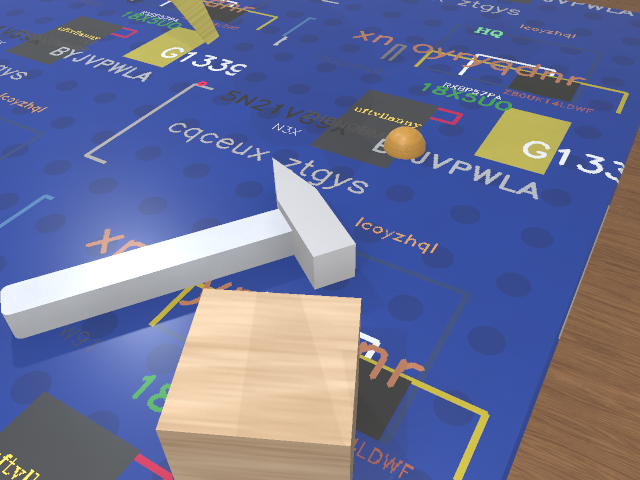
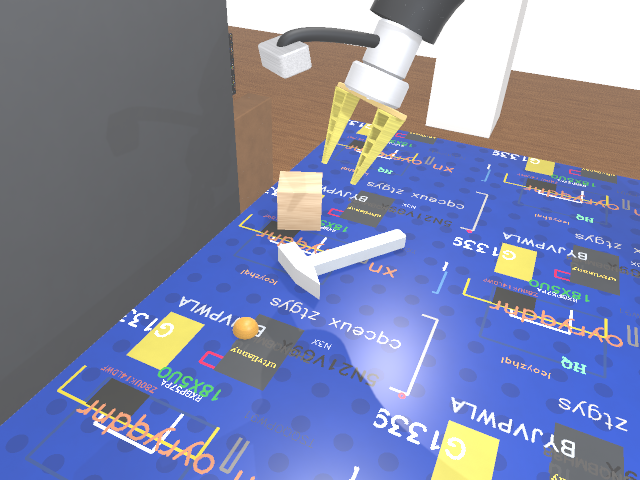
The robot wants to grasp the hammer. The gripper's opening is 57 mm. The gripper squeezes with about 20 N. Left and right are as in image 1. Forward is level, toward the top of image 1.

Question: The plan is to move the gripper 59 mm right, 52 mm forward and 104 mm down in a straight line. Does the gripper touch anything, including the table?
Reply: No.
